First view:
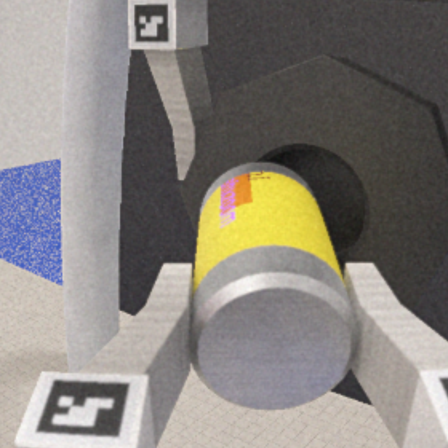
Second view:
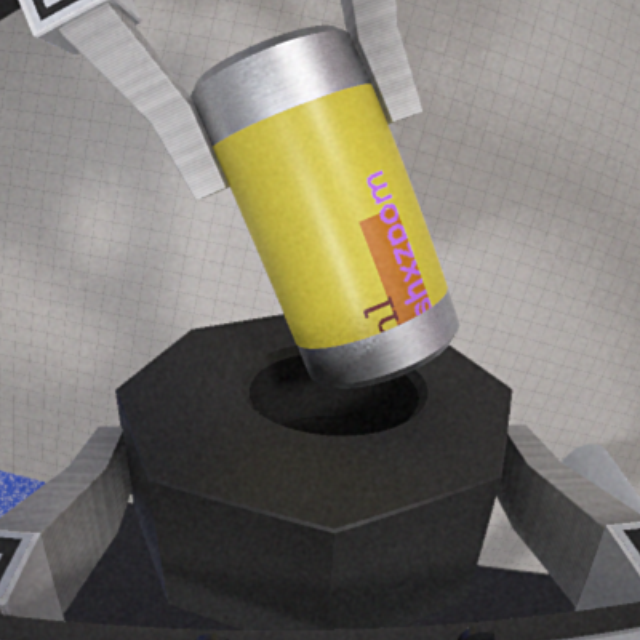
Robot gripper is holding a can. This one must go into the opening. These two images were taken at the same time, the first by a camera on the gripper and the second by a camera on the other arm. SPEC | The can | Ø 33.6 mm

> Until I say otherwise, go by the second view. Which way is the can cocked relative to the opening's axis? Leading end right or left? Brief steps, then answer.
Leading end at (386, 354)
50 mm back along its center line: (297, 129)
If it were straight, that would be at (402, 113)
The difference has a component of 106.1 px left
At about 5.25 px/mm, that's 106.1 / 5.25 = 20.2 mm
Its tail end leans asin(20.2 / 50) = 24° that way, so its leading end points right
Answer: Right
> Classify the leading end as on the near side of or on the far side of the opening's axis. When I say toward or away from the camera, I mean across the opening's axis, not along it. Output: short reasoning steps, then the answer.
The second view: leading end at (386, 354), opening at (334, 383)
The first view: leading end at (259, 215), opening at (301, 212)
Let g be the gap along the axis, d the offset away from the second view's camera, and s the offset to the right in the second view
s ≈ 10.5 mm
In the second view it looks 6.7 mm out along the axis: 0.87 g + 0.49 d - 0.02 s = 6.7
In the first view it looks -6.7 mm across the axis (down is positive): 0.62 d - 0.79 s = -6.7
Solving: g = 6.5 mm, d = 2.6 mm
Answer: Far side
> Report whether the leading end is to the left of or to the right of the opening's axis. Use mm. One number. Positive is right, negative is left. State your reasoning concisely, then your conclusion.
Leading end at (386, 354), opening at (334, 383)
Gap along the axis ≈ 6.5 mm
Pushed straight in, it lands at (383, 381)
Its miss has a component of 48.9 px right
Scale that way ≈ 4.64 px/mm
Offset = 48.9 / 4.64 = 10.5 mm
Answer: 10.5
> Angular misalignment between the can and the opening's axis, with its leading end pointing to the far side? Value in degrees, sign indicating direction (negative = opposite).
-7
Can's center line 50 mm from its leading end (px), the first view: (269, 308)
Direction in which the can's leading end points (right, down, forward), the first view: [-0.01, -0.39, 0.92]
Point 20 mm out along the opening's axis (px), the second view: (339, 295)
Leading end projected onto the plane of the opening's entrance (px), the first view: (266, 210)
